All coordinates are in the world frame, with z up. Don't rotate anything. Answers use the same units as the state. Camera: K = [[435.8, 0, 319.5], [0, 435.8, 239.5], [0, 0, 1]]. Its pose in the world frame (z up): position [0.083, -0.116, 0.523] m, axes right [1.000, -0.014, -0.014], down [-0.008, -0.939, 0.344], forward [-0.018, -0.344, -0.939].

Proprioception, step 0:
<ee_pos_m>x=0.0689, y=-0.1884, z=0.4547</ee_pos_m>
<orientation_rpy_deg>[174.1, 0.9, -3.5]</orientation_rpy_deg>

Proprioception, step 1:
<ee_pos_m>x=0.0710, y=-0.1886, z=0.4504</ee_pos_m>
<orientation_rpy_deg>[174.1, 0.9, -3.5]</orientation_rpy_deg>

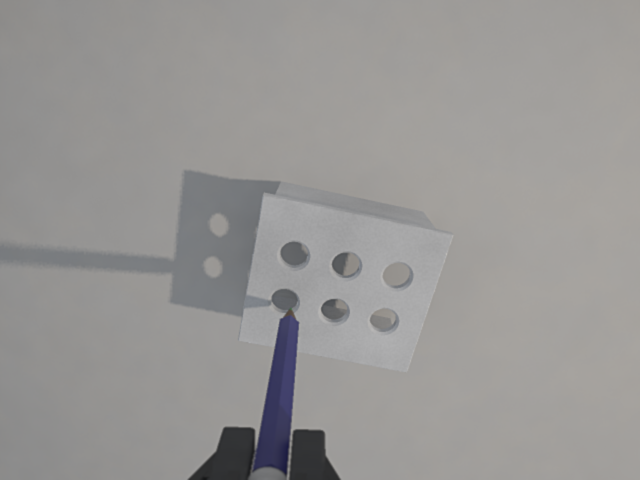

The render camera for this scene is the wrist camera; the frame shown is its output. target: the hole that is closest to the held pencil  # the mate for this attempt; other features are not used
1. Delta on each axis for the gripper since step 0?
x=0.0021, y=-0.0002, z=-0.0043
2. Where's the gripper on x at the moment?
0.0710 m
